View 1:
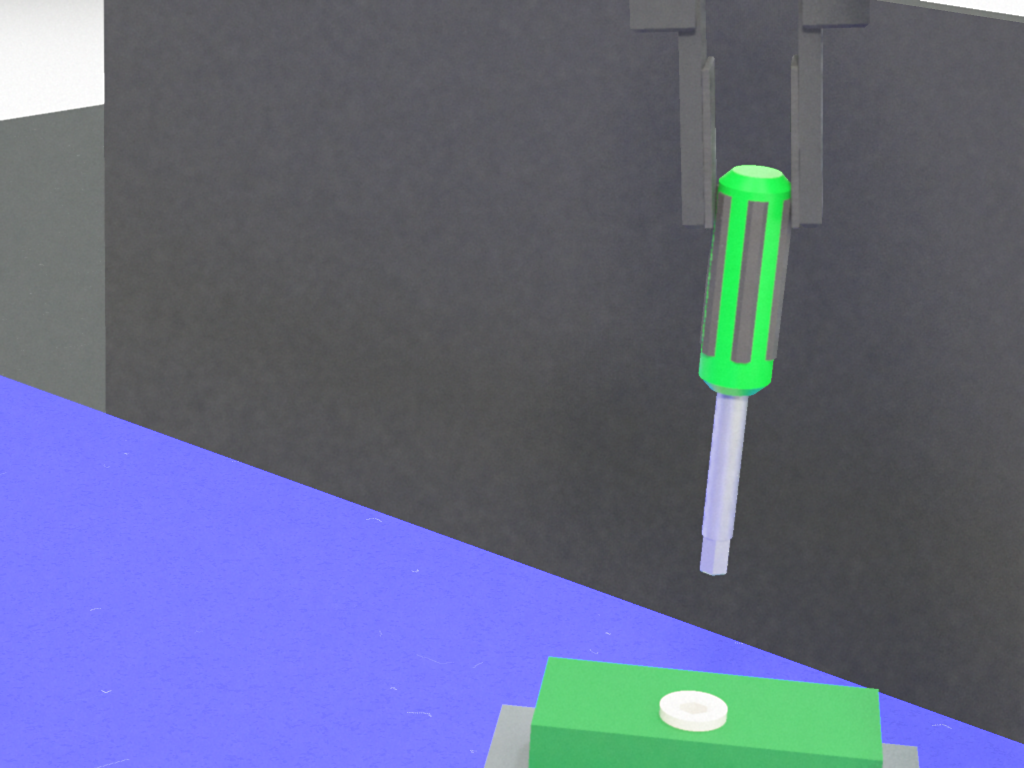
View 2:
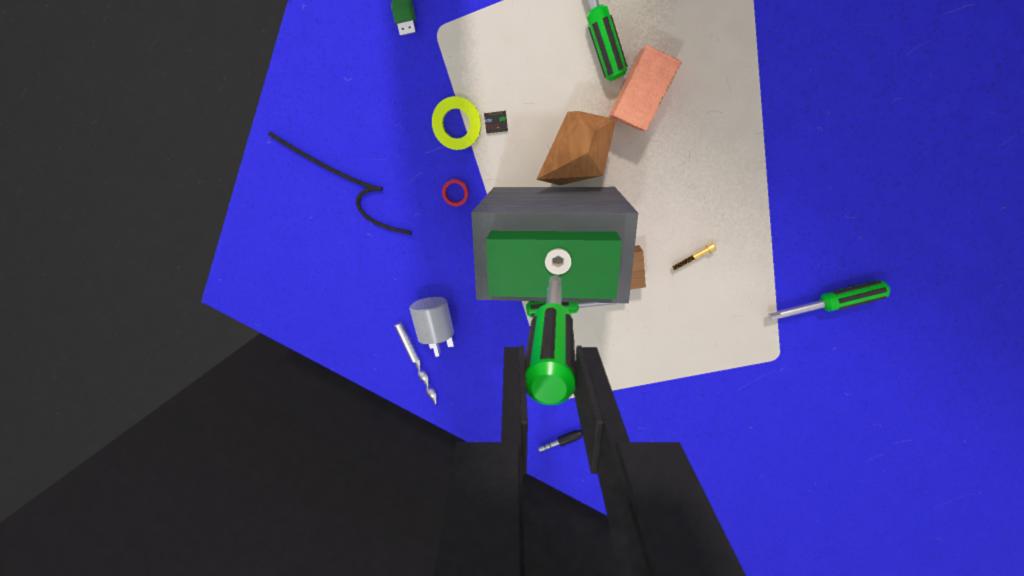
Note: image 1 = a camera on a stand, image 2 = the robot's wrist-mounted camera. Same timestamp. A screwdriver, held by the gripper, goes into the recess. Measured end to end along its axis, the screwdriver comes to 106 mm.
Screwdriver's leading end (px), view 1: (713, 570)
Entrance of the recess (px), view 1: (693, 706)
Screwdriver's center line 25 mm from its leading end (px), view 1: (723, 480)
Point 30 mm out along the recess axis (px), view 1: (702, 601)
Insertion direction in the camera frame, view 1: [-0.05, 0.95, 0.31]
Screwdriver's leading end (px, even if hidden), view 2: (555, 280)
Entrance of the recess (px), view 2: (558, 262)
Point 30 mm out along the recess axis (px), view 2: (558, 278)
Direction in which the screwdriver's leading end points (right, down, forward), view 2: [0.12, -0.37, 0.92]
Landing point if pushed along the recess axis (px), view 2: (555, 258)
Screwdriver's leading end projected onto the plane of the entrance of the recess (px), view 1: (701, 711)
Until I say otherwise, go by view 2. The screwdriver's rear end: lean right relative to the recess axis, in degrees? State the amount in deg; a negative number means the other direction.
-1
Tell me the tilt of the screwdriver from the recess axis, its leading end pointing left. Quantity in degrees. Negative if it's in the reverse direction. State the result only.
-1
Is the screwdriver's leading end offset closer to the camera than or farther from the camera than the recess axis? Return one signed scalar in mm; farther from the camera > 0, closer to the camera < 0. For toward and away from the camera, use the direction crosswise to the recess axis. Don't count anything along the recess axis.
-2.5
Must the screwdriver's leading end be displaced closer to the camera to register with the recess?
No
